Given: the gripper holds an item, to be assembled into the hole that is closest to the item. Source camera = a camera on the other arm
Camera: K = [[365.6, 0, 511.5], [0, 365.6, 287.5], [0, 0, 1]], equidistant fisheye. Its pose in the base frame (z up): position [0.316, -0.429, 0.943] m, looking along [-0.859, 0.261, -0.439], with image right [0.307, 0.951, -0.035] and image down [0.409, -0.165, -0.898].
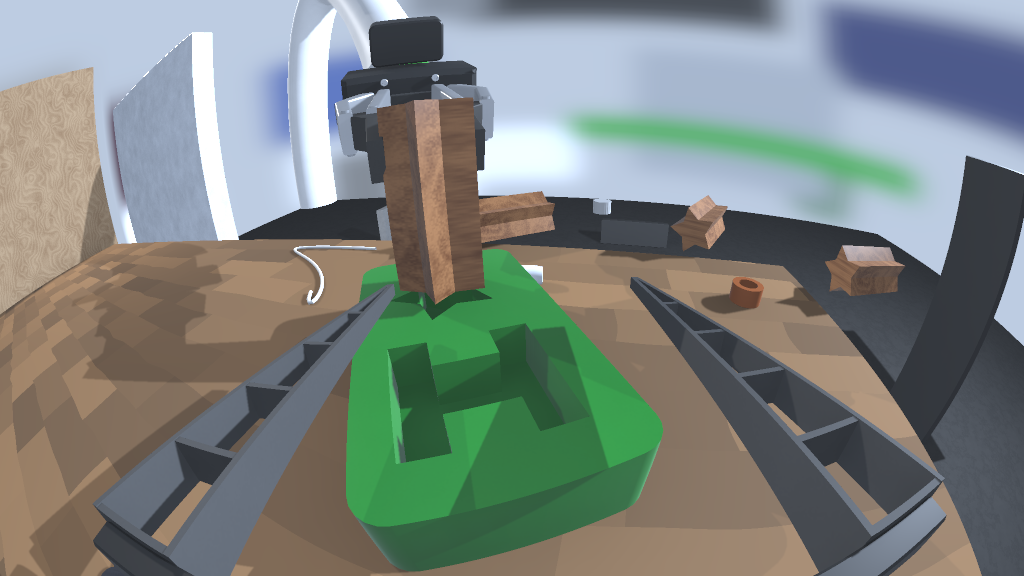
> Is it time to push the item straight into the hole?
Yes. It's lined up and straight, so push it straight in.
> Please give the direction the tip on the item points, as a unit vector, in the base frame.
[0.01, 0.00, -1.00]
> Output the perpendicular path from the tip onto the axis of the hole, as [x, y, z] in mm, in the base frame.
[-0.1, -1.1, 0.0]
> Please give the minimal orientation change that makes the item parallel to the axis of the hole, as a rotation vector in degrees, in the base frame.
[0, 0, 0]
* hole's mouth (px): [442, 292]
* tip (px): [443, 283]
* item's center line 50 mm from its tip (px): [432, 176]
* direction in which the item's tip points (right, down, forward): [0.04, 0.90, 0.43]
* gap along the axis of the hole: 4.4 mm
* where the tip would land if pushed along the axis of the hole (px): [445, 291]
